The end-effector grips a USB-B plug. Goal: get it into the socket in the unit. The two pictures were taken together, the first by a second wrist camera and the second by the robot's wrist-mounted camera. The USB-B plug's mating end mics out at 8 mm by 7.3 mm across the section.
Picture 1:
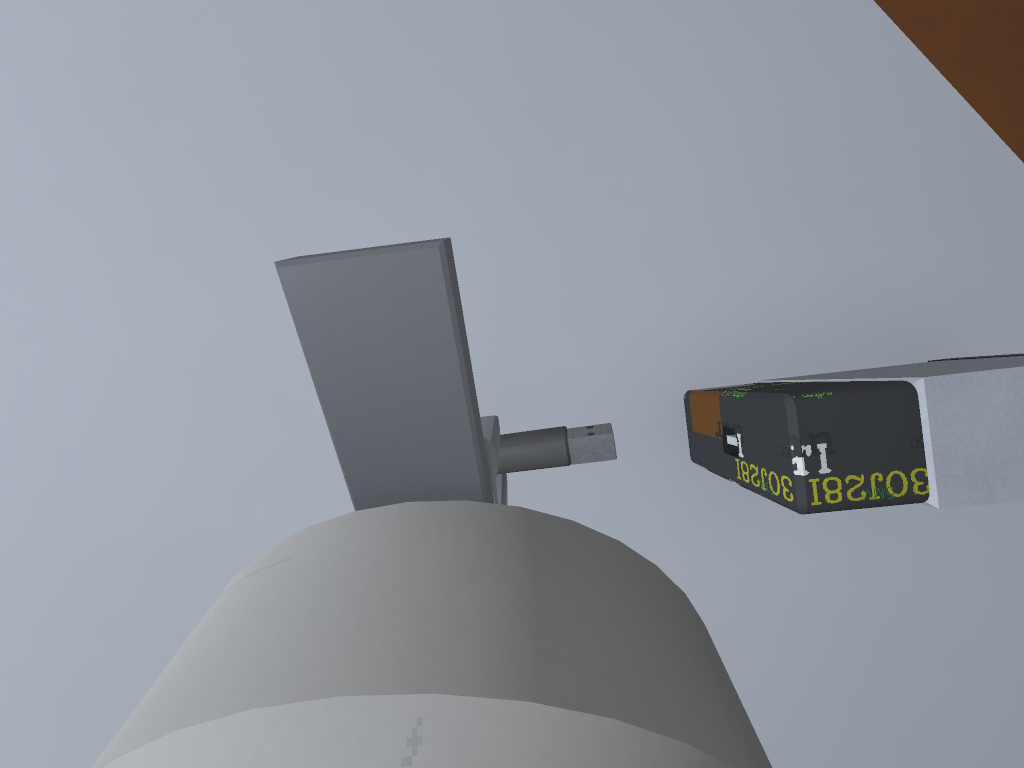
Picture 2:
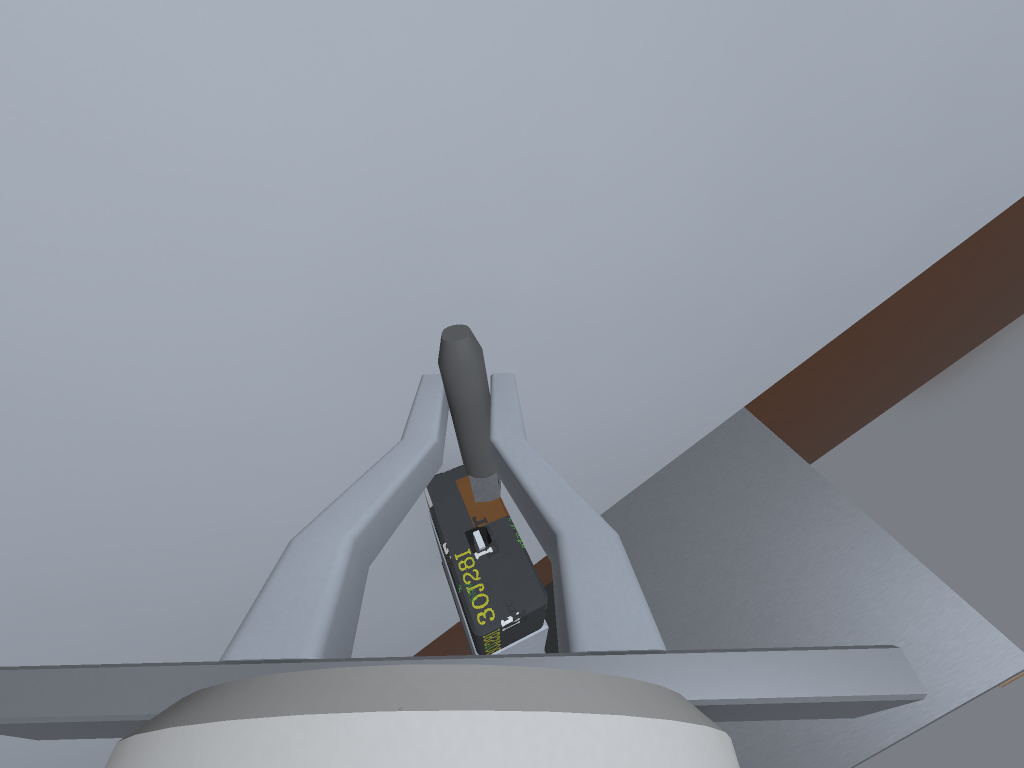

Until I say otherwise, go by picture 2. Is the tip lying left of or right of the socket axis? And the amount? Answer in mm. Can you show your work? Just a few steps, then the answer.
Tip at (488, 490), socket at (478, 538)
Gap along the axis ≈ 31.1 mm
Pushed straight in, it lands at (492, 538)
Its miss has a component of 13.1 px right
Scale that way ≈ 2.92 px/mm
Offset = 13.1 / 2.92 = 4.5 mm
Final answer: 4.5 mm right
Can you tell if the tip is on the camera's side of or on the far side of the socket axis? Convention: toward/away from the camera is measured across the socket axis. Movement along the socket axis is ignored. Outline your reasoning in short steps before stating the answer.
Picture 2: tip at (488, 490), socket at (478, 538)
Picture 1: tip at (613, 439), socket at (729, 441)
Let g be the gap along the axis, d the offset away from picture 2's camera, and s the offset to the right in picture 2
s ≈ 4.5 mm
In picture 2 it looks 12.5 mm out along the axis: 0.43 g + 0.9 d - 0.03 s = 12.5
In picture 1 it looks 27.3 mm out along the axis: 0.91 g + 0.36 d - 0.18 s = 27.3
Solving: g = 31.2 mm, d = -0.9 mm
Final answer: Camera's side
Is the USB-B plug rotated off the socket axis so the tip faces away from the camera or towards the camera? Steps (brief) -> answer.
If it were straight, the USB-B plug would be seen about 31° from end-on
It's seen about 38° from end-on
Its rear end leans 38 - 31 = 7° away from the camera, so its tip points towards the camera
Final answer: Towards
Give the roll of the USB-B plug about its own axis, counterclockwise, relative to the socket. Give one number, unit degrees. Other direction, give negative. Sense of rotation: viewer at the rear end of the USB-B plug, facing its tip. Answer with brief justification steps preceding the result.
Across its tip, its midline runs from (476, 491) to (500, 489)
Matched to the socket, that would run from (476, 495) to (499, 485)
So it's rolled about 23° clockwise
Final answer: -23
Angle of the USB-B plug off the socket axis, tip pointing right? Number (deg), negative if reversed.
+4
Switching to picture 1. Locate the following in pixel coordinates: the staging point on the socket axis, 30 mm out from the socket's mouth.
(618, 453)
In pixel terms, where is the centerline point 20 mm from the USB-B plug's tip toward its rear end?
(540, 448)
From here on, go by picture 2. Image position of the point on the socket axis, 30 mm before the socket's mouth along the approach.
(473, 491)
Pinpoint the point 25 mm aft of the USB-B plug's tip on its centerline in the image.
(475, 429)
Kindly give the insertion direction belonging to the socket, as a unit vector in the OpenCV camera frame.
[0.00, 0.71, 0.70]
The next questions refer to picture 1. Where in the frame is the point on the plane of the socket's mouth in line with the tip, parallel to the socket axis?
(731, 427)
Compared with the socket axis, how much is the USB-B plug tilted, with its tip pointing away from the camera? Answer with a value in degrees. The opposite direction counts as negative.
-8
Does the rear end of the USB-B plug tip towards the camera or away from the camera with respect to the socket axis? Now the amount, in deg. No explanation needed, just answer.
8 degrees away
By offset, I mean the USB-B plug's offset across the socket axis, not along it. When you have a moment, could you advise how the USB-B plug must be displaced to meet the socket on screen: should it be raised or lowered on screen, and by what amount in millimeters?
Lowered, 3.7 mm
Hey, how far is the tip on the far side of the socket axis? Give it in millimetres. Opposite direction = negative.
-2.7
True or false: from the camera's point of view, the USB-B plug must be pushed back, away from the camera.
True
